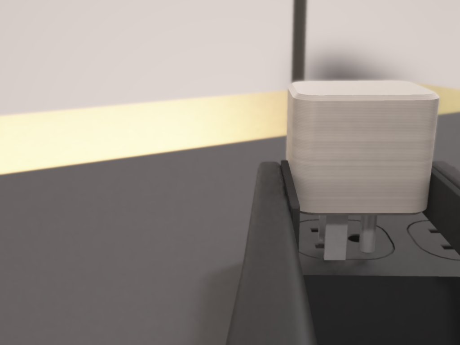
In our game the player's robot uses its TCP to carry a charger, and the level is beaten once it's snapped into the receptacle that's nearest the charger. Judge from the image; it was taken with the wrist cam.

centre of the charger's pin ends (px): (347, 250)
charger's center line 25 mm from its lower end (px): (352, 175)
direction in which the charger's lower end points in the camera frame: [0.01, 0.95, 0.30]
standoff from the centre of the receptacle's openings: 2.3 mm
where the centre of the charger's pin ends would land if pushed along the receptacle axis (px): (347, 257)
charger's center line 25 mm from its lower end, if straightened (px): (352, 175)
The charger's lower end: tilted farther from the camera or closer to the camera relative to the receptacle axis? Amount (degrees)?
0 degrees
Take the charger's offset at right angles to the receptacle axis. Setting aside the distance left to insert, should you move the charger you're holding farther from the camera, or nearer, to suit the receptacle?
Farther
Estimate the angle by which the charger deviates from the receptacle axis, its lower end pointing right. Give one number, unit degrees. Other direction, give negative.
0
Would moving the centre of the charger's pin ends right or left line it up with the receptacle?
left
